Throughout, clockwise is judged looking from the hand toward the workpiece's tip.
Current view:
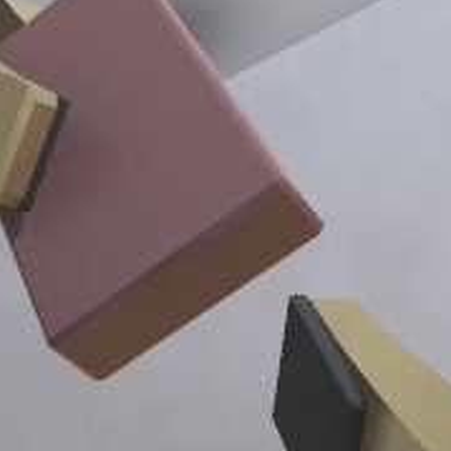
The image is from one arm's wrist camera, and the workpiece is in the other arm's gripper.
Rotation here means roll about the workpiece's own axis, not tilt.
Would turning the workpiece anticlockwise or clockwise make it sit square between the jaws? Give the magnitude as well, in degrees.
21.7° clockwise
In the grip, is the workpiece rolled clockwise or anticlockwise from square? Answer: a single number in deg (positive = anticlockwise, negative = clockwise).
21.7
